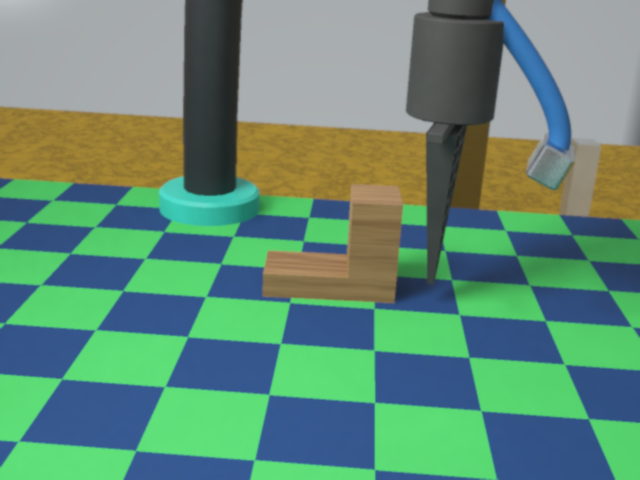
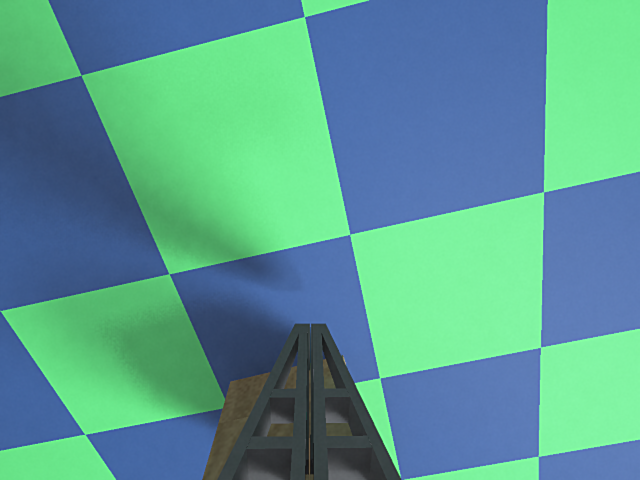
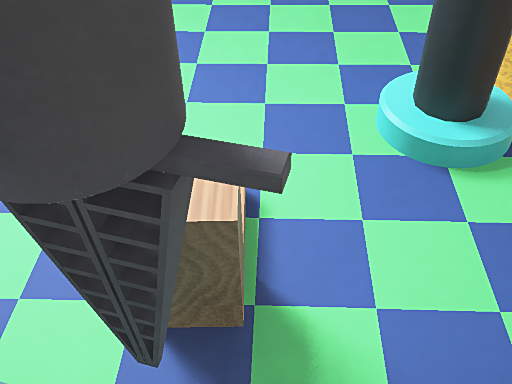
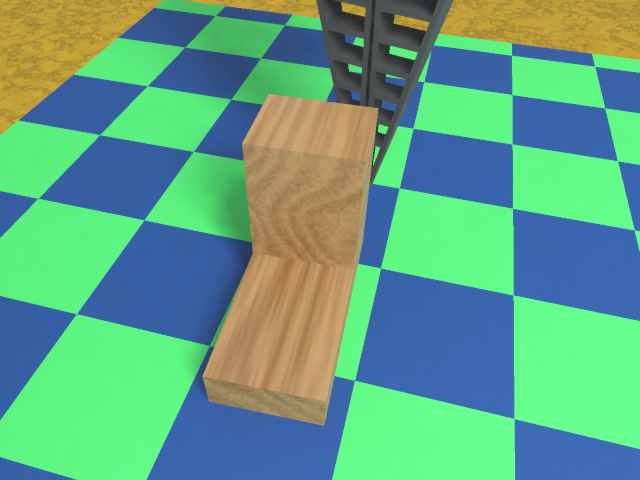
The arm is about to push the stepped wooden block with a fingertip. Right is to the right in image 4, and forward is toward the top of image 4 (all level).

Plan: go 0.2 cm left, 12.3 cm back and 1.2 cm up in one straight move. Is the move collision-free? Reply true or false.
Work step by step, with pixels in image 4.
Path of the gripper's tip: (362, 182) to (382, 405)
Height above the table: 1.6 cm to 2.8 cm
After 1.9 cm, a finger hits the stepped wooden block at (378, 108).
Answer: false
